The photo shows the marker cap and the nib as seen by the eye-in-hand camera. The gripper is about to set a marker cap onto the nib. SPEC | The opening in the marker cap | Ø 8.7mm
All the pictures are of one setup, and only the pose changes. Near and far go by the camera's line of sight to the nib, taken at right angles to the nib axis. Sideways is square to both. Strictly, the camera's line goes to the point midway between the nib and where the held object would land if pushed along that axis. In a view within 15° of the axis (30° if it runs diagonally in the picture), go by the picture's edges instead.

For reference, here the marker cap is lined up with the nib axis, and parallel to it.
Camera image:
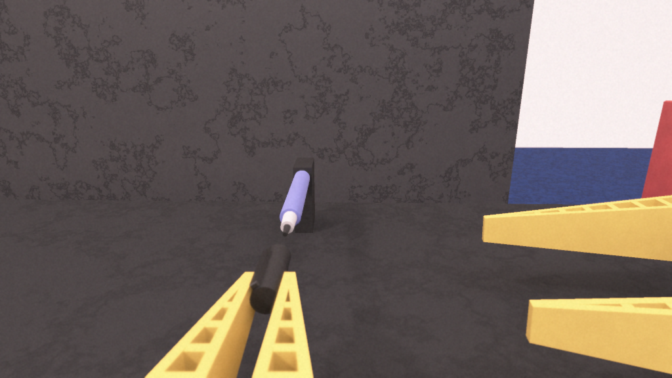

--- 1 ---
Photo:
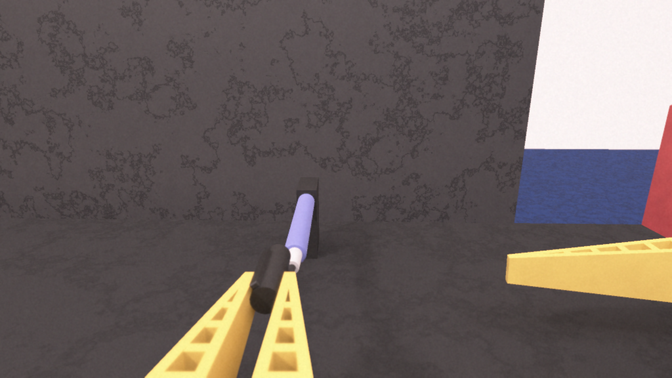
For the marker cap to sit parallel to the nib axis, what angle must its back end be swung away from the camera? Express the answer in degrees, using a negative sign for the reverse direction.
0
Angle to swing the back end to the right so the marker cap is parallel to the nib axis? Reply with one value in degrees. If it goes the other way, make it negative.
0
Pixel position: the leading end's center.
(278, 255)
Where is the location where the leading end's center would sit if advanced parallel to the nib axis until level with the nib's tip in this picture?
(278, 255)

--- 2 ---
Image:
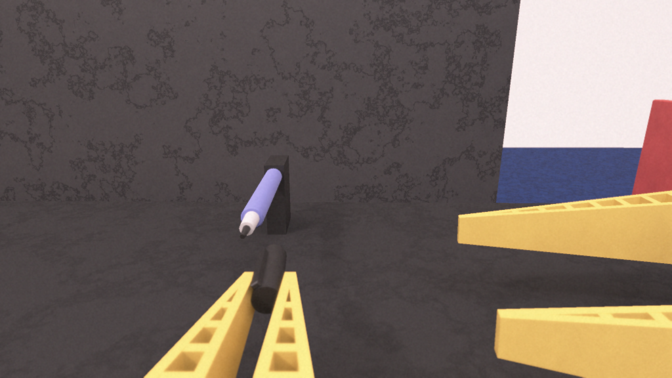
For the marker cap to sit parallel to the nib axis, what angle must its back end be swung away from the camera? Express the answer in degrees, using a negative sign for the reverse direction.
1
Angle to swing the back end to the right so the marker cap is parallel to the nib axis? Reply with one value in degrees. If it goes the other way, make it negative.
-3
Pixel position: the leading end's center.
(274, 255)
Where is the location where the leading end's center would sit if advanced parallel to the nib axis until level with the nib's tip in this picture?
(276, 247)

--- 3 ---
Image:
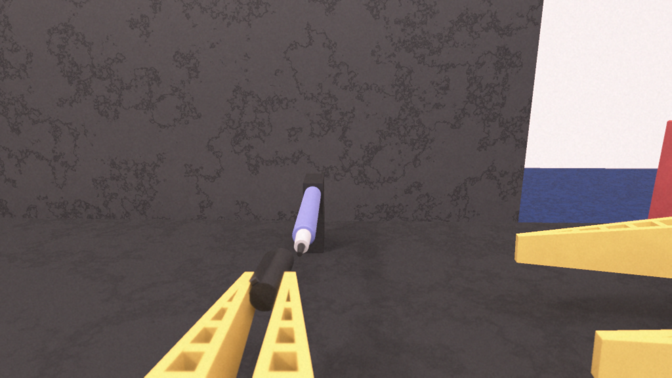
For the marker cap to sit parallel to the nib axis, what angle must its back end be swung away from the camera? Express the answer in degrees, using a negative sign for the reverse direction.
2
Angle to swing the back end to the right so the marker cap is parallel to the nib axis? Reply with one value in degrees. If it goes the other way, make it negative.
3
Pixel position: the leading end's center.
(282, 259)
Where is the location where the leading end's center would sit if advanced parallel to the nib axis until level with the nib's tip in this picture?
(282, 256)

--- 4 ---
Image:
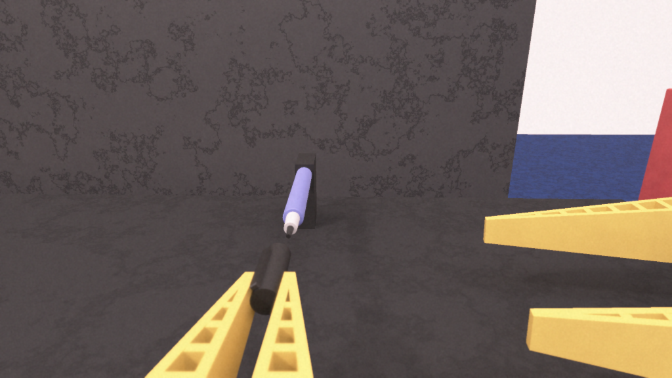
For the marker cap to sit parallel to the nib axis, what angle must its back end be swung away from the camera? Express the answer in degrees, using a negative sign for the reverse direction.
0
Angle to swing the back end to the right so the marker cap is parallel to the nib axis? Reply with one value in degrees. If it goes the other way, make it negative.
0
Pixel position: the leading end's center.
(278, 253)
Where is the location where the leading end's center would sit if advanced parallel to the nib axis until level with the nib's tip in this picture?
(285, 230)

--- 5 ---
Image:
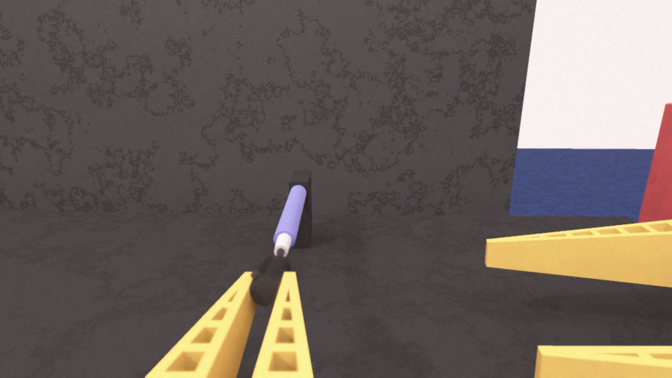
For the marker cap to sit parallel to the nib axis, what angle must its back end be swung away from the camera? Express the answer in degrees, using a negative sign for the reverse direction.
14
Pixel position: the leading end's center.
(278, 267)
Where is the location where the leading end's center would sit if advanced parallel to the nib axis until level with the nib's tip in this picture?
(281, 256)

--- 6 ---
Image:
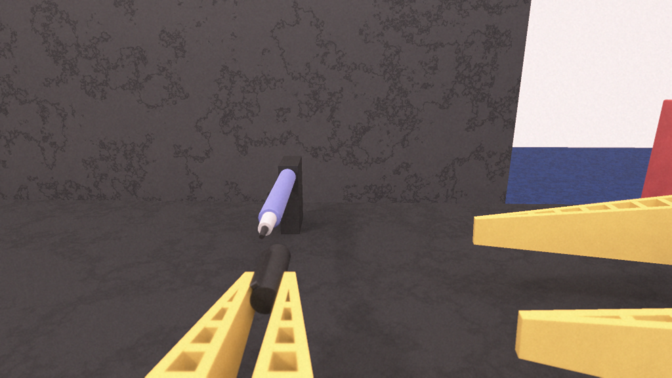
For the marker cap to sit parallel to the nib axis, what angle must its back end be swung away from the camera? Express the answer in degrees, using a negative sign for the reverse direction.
0
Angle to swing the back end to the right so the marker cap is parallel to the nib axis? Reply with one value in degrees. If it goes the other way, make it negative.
0
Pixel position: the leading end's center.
(278, 255)
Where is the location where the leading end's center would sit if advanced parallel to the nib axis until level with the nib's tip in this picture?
(281, 244)

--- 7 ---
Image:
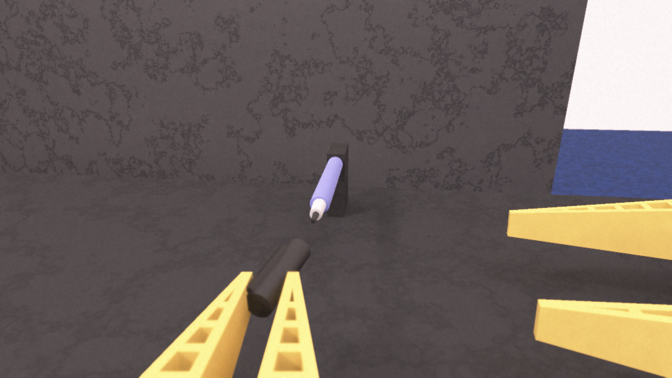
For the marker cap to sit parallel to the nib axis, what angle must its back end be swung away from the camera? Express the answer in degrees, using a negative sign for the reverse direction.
-11
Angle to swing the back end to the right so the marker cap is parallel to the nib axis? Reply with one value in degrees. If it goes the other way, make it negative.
10
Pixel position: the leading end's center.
(299, 249)
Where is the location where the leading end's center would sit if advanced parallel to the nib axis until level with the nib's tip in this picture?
(313, 214)
